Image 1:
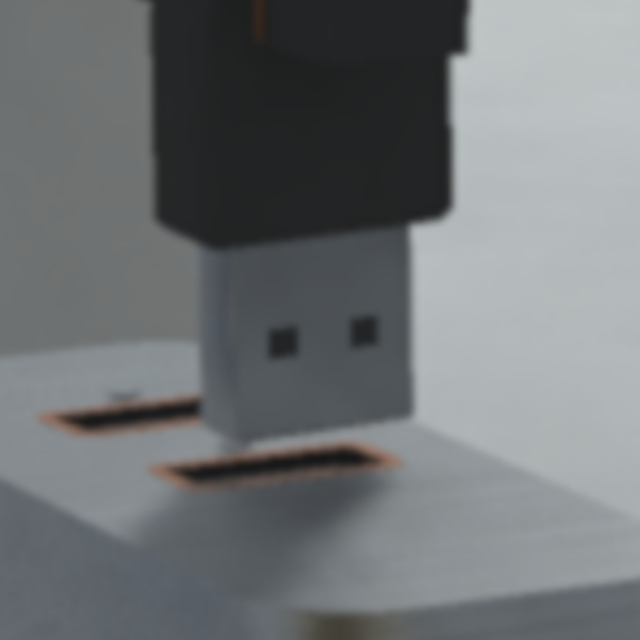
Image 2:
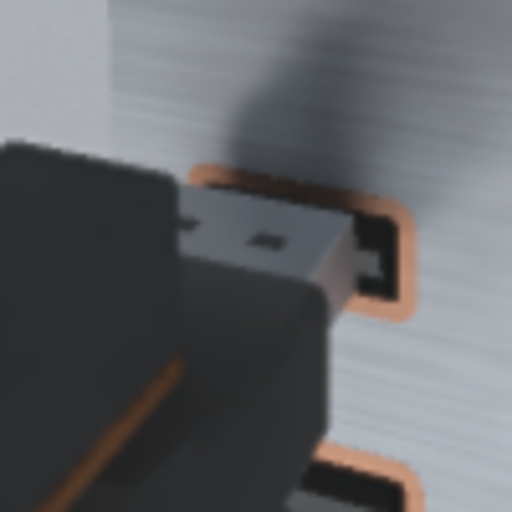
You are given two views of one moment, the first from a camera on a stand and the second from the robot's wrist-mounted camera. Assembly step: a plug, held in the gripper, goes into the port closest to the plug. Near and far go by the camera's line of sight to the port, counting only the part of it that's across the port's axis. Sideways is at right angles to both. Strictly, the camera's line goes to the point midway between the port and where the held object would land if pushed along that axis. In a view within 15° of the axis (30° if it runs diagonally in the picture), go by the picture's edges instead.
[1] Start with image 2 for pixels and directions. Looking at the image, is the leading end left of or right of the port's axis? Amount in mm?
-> left, 1.9 mm
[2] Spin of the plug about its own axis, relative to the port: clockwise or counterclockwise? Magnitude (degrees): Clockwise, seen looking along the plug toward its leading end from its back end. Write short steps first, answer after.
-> Across its leading end, its midline runs from (164, 215) to (356, 254)
Matched to the port, that would run from (164, 215) to (356, 254)
So it's rolled about 0°
Answer: 0°
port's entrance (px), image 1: (275, 466)
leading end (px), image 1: (308, 423)
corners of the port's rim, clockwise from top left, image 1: (161, 469), (350, 445), (390, 463), (199, 487)
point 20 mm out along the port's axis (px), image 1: (272, 130)
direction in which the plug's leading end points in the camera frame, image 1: [0.03, 0.99, 0.15]
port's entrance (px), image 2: (298, 239)
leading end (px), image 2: (257, 234)
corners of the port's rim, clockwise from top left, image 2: (201, 178), (398, 217), (400, 304), (203, 260)
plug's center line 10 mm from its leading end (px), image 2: (196, 306)
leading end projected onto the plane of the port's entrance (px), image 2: (272, 217)
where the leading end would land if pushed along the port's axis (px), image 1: (308, 466)
